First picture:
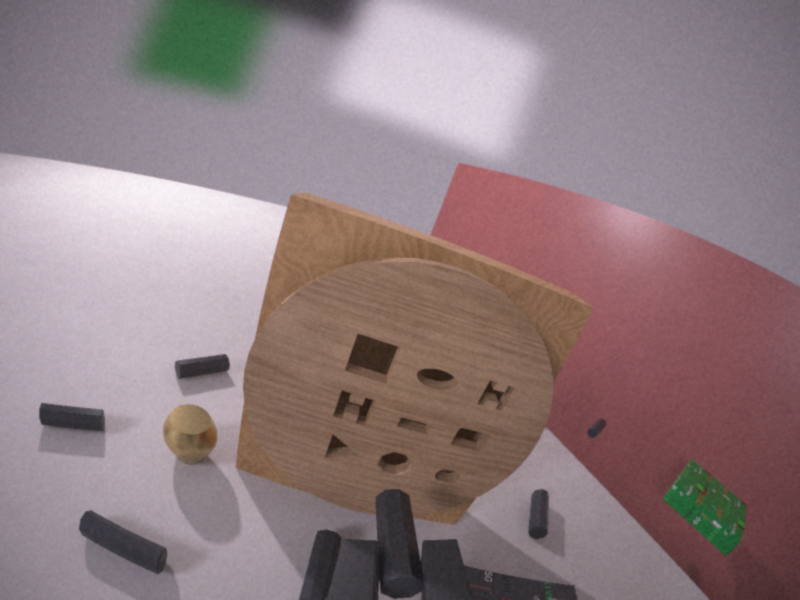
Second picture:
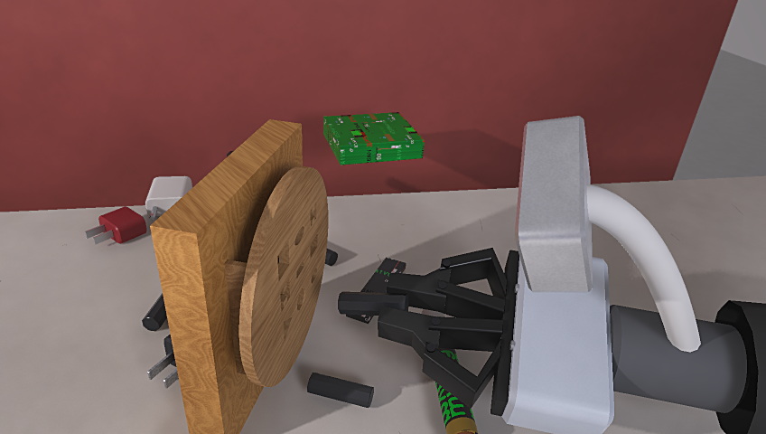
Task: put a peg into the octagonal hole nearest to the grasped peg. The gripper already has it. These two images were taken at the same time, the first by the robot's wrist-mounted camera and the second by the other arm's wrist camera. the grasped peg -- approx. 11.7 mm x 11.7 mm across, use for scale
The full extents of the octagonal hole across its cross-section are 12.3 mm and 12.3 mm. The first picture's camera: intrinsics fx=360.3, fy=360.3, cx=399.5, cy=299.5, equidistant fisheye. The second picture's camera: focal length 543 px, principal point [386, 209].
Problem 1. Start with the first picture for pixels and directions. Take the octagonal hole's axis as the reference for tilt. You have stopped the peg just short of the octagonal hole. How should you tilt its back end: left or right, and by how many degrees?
Left, 4°

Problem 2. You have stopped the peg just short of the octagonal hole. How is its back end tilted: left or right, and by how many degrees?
Right, 4°

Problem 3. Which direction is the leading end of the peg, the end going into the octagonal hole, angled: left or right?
left

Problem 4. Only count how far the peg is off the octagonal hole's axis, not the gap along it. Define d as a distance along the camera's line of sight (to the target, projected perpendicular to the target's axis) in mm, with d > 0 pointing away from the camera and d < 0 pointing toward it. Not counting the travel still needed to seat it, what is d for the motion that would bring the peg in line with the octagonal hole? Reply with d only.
5.9

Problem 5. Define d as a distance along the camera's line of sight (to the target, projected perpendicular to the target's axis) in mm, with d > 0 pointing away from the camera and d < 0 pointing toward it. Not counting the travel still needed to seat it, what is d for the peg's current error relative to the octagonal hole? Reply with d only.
-5.9

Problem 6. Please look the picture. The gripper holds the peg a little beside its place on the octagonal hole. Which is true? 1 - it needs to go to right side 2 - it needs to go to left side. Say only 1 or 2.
1

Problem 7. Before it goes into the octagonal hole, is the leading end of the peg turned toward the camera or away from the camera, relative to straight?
away
